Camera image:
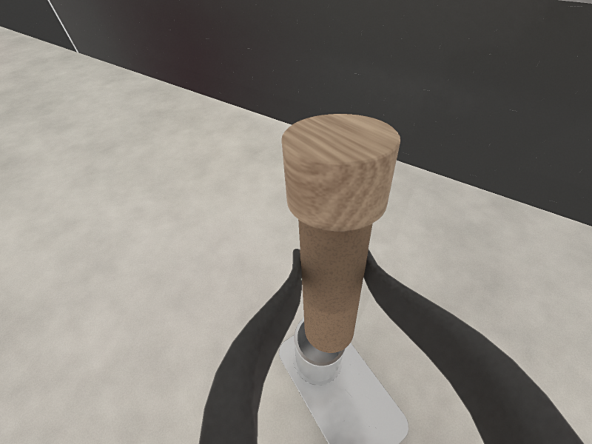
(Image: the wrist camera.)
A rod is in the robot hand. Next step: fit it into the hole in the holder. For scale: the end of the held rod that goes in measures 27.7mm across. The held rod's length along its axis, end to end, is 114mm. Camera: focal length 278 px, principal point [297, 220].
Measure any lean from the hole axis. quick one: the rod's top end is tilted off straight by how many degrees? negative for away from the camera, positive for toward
-9°
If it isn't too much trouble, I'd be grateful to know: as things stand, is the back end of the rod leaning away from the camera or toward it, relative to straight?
Away
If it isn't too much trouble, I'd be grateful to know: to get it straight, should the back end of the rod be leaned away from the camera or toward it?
Toward
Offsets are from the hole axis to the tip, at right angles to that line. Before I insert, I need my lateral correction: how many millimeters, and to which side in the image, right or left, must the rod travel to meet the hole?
4 mm, left
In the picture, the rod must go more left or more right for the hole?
More left
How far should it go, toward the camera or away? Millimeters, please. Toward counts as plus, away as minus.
+1 mm
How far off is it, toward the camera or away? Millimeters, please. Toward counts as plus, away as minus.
-1 mm
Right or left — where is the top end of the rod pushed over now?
It is pushed over to the left.
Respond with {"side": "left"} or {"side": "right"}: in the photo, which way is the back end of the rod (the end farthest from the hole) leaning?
{"side": "left"}
